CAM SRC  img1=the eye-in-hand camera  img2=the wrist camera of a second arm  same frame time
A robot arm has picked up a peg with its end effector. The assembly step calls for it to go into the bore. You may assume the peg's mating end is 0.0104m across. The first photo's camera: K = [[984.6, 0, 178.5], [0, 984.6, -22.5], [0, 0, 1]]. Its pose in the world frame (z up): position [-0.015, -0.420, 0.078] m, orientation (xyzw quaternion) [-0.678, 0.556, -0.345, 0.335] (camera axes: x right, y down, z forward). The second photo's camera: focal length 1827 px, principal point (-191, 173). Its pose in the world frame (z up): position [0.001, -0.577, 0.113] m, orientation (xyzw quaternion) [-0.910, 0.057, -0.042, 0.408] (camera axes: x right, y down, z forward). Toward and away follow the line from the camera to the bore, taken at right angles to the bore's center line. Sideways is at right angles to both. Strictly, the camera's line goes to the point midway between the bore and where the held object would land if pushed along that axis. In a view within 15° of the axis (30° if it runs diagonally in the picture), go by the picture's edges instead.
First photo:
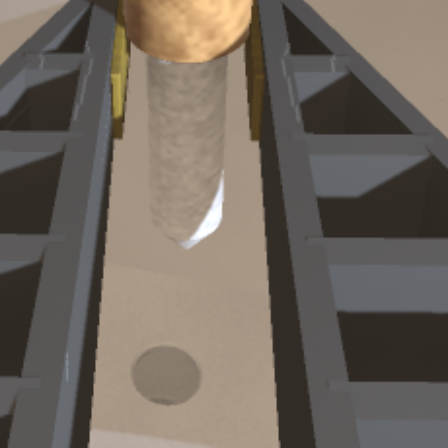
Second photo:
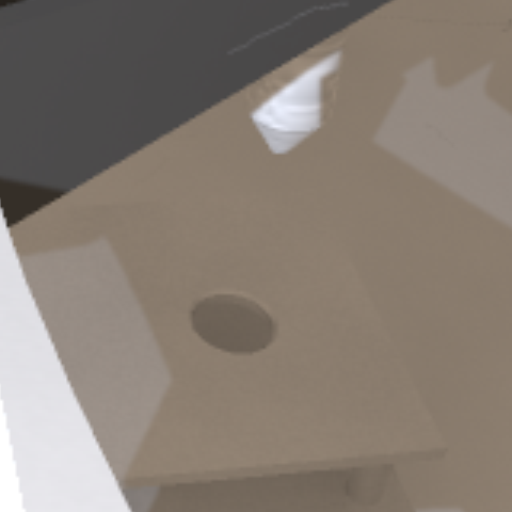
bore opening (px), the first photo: (166, 372)
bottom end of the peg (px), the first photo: (185, 242)
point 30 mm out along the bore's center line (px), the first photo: (184, 245)
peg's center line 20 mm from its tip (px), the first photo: (186, 140)
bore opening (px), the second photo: (233, 320)
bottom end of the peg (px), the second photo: (279, 148)
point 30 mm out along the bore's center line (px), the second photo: (278, 152)
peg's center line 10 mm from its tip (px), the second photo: (292, 81)
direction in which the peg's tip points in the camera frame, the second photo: [0.00, 0.81, 0.59]
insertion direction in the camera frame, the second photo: [-0.03, 0.75, 0.66]
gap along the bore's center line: 30.6 mm
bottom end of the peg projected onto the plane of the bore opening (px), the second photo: (234, 321)
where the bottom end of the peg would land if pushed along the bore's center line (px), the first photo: (167, 372)
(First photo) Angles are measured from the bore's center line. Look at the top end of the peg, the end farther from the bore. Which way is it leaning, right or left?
Left
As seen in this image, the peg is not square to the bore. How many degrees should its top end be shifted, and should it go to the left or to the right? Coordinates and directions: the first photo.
5.3 degrees, to the right
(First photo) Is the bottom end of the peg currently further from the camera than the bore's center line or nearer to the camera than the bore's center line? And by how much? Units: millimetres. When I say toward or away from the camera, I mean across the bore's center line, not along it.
0.0 mm
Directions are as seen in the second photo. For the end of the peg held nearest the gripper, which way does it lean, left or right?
left
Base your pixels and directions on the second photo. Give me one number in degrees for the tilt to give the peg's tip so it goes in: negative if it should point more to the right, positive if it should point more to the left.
+3.2°
